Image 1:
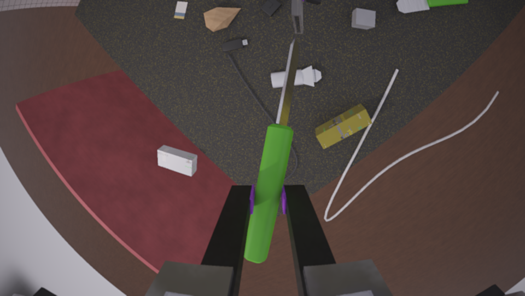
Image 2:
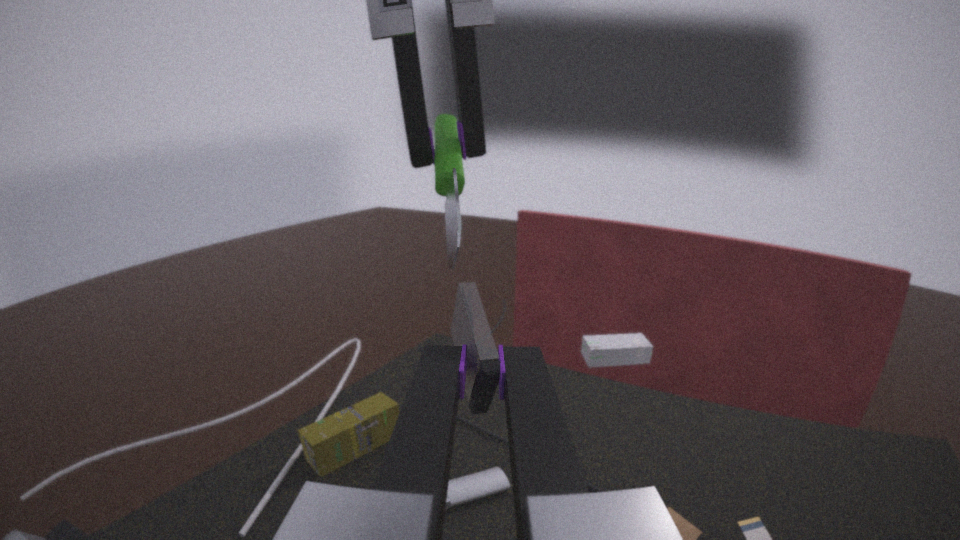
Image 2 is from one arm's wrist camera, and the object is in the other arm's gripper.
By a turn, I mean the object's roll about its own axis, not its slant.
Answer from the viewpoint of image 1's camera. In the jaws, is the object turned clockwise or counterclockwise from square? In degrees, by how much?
counterclockwise, 15.7 degrees
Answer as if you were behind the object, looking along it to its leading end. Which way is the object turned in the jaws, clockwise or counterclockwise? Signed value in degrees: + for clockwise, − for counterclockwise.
-15.7
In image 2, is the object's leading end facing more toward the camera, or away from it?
toward
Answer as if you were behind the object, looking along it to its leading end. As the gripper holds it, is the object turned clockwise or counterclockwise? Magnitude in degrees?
counterclockwise, 15.7 degrees
